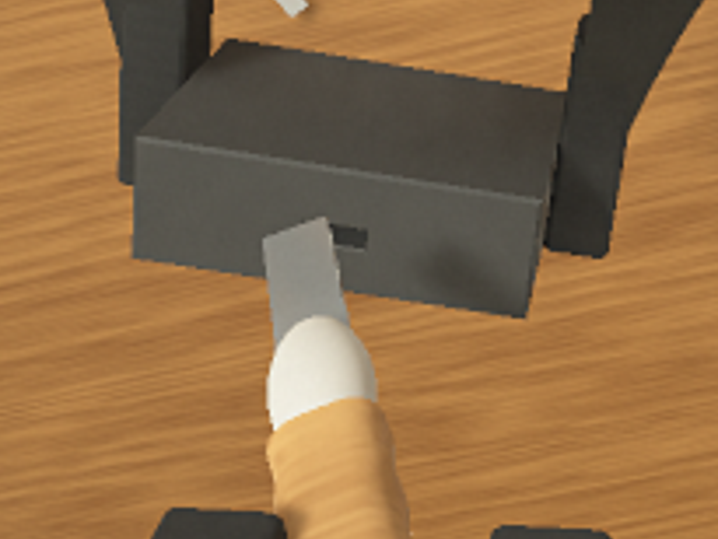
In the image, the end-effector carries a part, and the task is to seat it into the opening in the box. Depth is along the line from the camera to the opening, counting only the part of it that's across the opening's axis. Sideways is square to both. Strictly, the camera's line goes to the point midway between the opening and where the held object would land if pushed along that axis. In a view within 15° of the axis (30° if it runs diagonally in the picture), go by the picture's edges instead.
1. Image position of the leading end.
[296, 233]
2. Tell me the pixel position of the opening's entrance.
[335, 236]
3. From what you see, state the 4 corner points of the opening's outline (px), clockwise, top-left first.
[305, 221], [367, 231], [365, 250], [303, 241]
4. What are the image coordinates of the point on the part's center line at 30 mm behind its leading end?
[332, 451]
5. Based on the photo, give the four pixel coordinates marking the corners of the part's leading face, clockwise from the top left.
[262, 238], [325, 215], [330, 229], [267, 251]
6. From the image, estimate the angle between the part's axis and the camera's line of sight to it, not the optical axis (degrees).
33.3°
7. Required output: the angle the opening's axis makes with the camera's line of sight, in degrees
34.3°
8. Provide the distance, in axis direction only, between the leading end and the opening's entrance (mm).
16.9 mm
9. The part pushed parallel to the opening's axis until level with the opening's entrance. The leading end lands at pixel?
[343, 152]
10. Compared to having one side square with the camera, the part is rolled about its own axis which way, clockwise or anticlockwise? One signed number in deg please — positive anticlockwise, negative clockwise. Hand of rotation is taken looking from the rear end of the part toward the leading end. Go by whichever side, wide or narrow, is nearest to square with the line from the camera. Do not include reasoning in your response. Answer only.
9.5
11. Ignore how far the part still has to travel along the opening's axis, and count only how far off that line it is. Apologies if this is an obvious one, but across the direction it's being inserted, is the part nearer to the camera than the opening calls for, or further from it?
nearer
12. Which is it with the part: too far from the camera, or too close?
Too close to the camera, 9.8 mm.
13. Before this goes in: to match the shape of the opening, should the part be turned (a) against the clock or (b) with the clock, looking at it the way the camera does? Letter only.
b
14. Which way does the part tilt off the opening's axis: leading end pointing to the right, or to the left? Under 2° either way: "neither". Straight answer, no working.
Left
